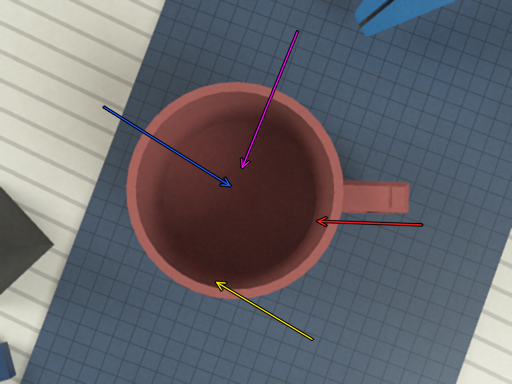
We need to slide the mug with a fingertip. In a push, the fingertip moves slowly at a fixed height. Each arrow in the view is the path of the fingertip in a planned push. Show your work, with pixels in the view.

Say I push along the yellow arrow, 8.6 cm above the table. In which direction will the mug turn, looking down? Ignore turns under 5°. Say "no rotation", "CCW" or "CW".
Center of mass: (251, 195)
Path: (312, 339) to (216, 282)
Looking along the push, its line passes 3.7 cm left of the center of mass.
Pushing on the left turns it clockwise.
Answer: CW
